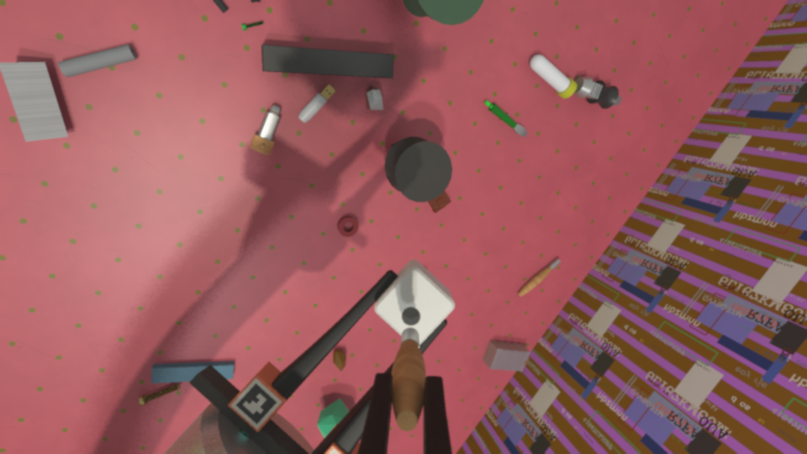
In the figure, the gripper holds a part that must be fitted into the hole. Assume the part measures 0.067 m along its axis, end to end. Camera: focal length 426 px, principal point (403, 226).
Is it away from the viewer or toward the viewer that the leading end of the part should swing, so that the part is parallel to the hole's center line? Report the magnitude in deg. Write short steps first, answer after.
If it were straight, the part would be seen about 17° from end-on
It's seen about 17° from end-on
Its back end leans 17 - 17 = 0°
Final answer: 0 degrees

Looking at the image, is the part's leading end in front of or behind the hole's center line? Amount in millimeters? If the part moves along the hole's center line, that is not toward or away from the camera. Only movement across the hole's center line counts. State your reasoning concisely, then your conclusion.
Leading end at (410, 335), hole at (411, 316)
Gap along the axis ≈ 15.4 mm
Pushed straight in, it lands at (410, 324)
Its miss has a component of 8.7 px away from the viewer
Scale that way ≈ 2.29 px/mm
Offset = 8.7 / 2.29 = 3.8 mm
Final answer: 3.8 mm behind
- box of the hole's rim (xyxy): [401, 307, 420, 325]
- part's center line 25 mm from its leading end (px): (409, 358)
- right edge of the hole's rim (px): (420, 316)
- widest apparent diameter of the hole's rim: 19 px
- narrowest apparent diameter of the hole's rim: 18 px
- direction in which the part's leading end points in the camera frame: [0.03, -0.05, 1.00]
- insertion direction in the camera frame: [0.03, -0.05, 1.00]
